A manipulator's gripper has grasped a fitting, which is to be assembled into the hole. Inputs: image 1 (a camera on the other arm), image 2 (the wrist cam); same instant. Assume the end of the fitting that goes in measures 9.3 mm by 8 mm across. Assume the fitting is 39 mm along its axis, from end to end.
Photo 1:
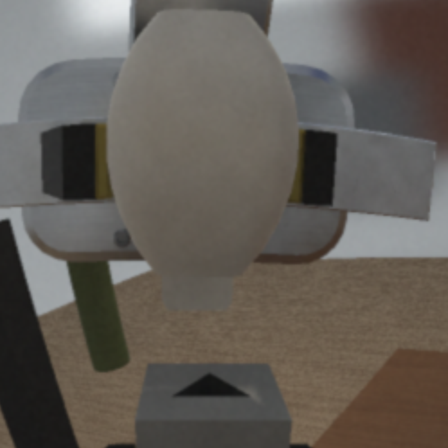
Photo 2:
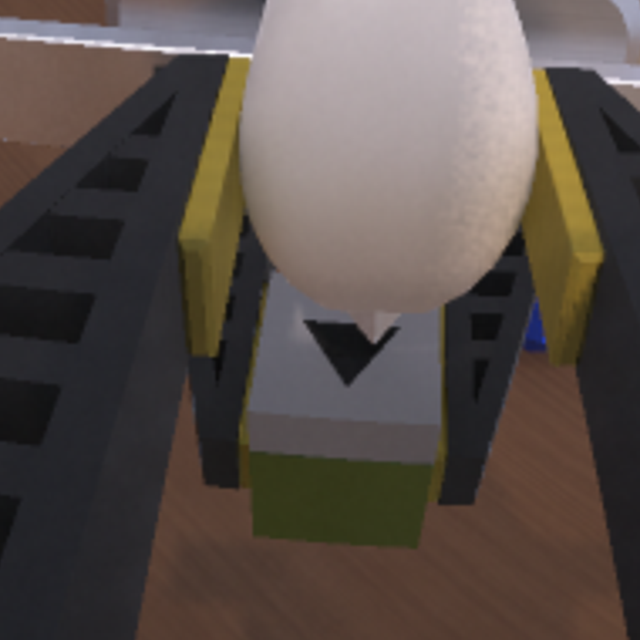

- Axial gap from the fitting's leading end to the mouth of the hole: 10.2 mm
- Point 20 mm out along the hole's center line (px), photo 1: [212, 238]
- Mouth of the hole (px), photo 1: [210, 388]

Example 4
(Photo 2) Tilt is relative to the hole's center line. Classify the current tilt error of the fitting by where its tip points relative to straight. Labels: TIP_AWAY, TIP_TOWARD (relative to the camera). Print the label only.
TIP_TOWARD

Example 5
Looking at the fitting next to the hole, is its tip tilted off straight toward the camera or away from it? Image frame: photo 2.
Its tip is tilted off toward the camera.
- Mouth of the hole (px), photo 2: [350, 344]
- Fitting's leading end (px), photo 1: [196, 305]
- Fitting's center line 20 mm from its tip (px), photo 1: [199, 159]
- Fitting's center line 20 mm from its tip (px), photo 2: [385, 128]

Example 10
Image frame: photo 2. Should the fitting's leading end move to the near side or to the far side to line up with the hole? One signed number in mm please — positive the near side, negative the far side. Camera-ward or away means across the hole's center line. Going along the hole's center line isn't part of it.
-5.0

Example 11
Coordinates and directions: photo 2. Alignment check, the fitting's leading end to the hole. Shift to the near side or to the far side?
Far side
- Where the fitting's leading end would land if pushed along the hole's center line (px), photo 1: [196, 375]
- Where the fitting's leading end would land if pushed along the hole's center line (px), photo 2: [367, 382]
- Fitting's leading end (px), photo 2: [373, 311]
